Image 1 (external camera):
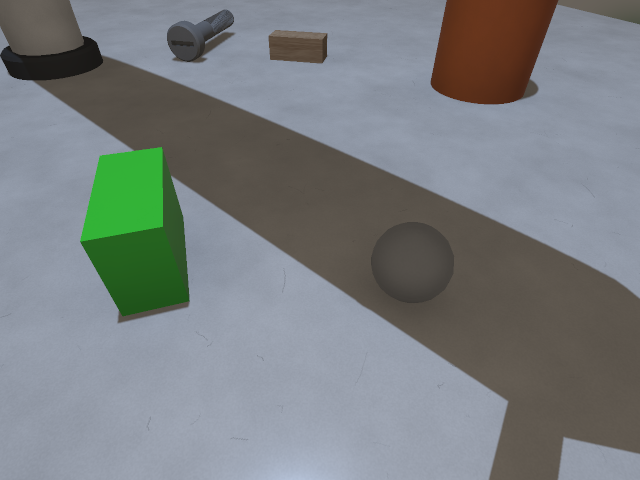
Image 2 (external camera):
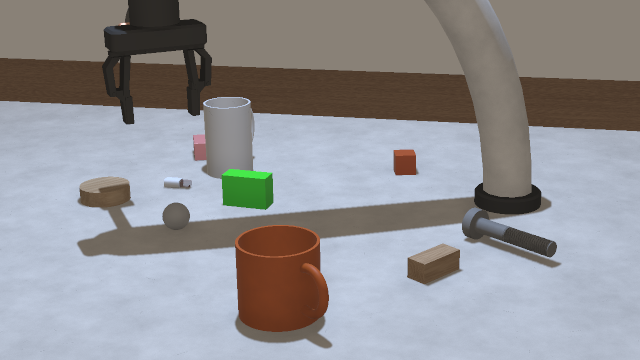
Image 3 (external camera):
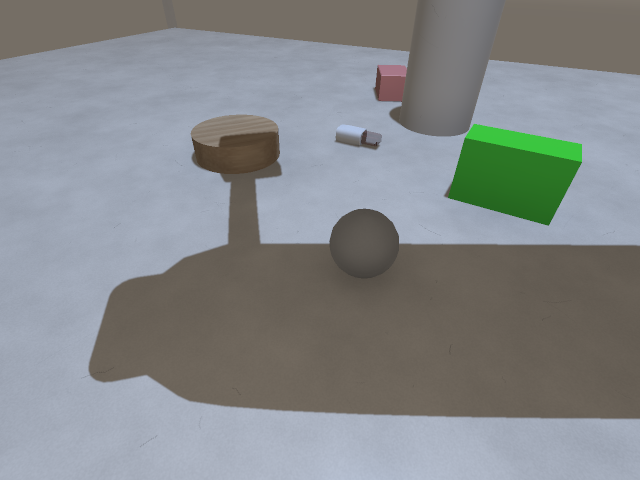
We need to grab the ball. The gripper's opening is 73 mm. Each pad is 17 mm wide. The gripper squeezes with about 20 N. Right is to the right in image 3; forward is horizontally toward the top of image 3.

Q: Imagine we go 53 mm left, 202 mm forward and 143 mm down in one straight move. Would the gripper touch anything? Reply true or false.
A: true
